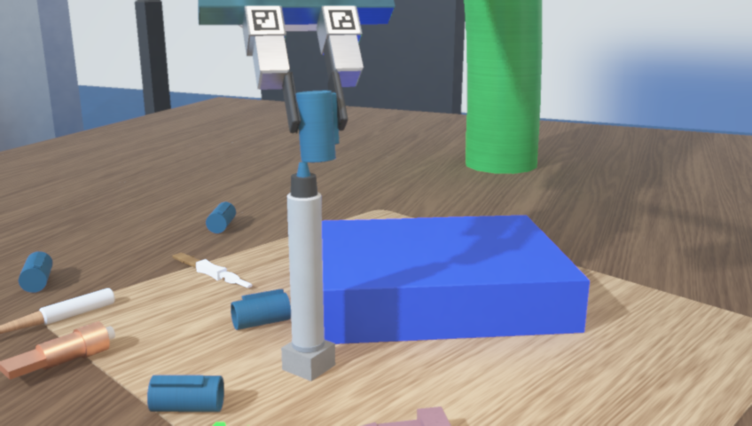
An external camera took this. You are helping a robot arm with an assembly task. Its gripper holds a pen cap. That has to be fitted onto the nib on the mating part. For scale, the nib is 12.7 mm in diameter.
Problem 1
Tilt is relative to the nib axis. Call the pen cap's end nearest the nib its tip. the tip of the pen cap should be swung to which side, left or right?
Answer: left
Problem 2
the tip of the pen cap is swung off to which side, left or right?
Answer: right
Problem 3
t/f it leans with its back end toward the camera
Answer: false
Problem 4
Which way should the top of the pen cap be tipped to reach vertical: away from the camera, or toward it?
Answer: toward
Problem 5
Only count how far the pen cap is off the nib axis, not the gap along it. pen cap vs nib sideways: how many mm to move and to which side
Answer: 7.0 mm, left
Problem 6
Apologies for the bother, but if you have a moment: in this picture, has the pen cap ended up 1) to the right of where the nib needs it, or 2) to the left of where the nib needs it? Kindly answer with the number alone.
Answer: 1
